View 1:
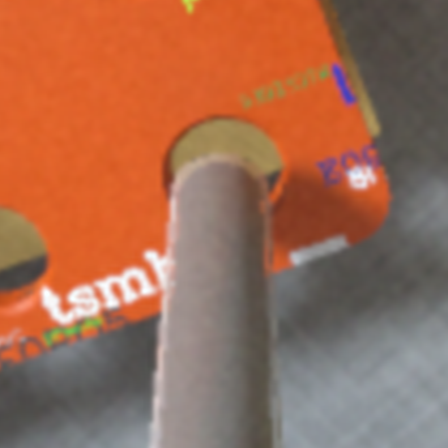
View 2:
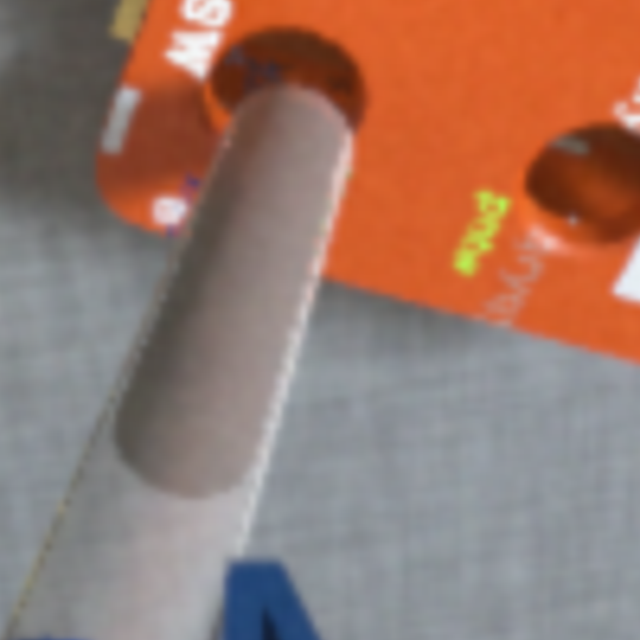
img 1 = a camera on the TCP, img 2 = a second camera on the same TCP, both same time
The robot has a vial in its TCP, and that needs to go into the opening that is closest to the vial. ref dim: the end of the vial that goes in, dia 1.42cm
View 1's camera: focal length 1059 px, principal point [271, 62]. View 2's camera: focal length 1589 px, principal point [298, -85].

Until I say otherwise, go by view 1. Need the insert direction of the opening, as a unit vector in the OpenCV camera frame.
[0.00, -0.29, 0.96]
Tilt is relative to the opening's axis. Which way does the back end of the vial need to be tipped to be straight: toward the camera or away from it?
The back end needs to be tipped toward the camera.
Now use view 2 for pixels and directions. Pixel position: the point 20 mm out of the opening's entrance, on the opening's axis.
[280, 203]
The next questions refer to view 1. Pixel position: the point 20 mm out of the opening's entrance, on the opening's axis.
[219, 234]
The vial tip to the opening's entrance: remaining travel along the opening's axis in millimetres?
7 mm
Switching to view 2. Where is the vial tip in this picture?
[290, 138]
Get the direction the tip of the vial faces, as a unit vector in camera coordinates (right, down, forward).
[0.16, -0.34, 0.92]
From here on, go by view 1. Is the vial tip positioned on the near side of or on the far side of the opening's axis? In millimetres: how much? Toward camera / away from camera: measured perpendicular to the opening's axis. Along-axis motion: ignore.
1 mm to the near side
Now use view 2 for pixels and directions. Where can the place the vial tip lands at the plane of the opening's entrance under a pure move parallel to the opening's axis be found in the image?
[290, 102]
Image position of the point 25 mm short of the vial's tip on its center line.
[247, 259]
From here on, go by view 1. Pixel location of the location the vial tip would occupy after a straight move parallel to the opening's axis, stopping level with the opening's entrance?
[223, 169]
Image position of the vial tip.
[221, 189]
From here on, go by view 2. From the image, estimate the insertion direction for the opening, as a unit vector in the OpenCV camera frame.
[0.00, -0.44, 0.90]
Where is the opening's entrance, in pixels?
[281, 99]
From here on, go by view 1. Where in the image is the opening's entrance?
[226, 176]
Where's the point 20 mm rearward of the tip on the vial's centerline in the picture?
[219, 278]
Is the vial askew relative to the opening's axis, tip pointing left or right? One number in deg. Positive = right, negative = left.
-3
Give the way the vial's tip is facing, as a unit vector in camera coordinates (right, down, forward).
[-0.03, -0.47, 0.88]
